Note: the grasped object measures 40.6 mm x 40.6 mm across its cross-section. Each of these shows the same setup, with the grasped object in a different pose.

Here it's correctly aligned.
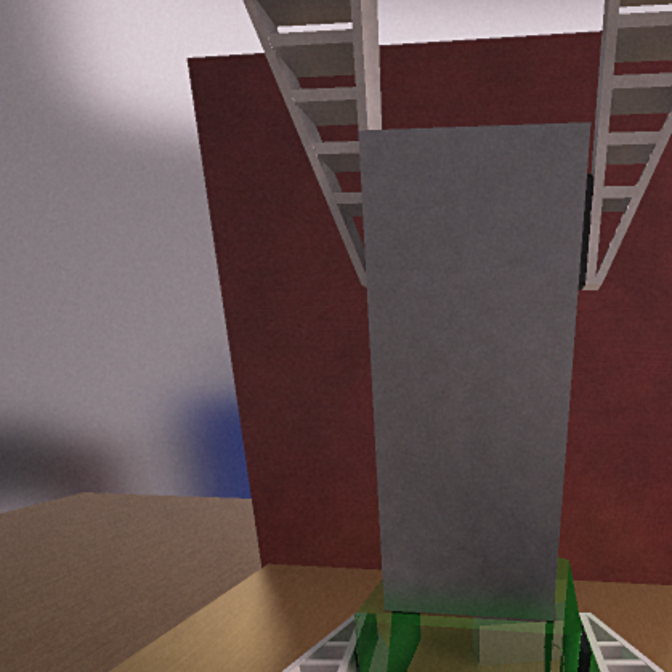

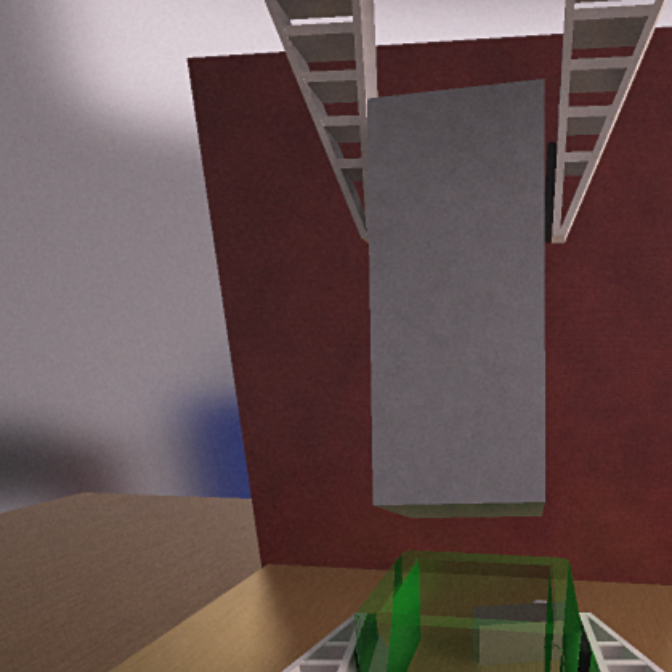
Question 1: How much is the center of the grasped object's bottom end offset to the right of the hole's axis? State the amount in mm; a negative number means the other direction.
-3

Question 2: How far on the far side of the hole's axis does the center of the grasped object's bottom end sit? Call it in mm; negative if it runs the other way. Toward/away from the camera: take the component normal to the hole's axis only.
6

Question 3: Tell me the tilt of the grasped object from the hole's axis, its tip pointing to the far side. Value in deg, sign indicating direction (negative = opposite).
-19
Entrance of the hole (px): (476, 584)

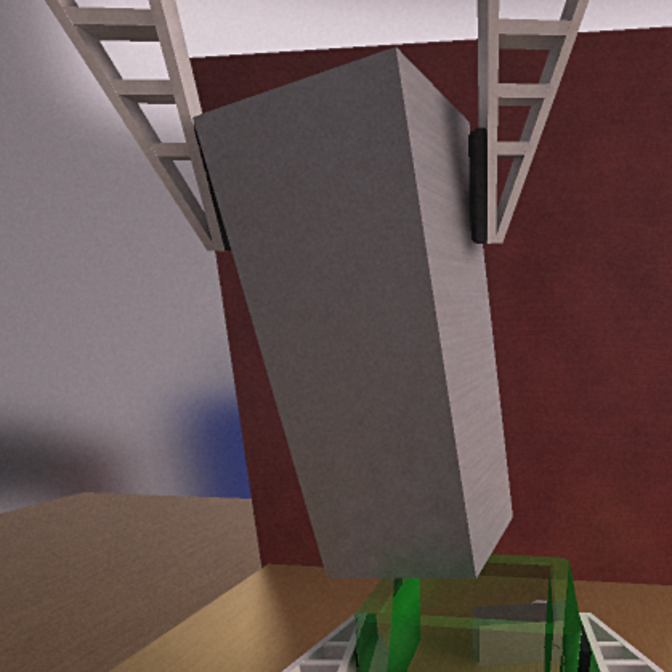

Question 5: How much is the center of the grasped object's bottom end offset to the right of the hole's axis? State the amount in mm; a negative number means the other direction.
-14

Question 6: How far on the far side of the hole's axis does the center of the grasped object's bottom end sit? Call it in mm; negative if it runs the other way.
7

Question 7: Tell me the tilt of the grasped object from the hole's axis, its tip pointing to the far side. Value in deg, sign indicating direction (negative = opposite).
4
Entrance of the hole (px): (476, 584)
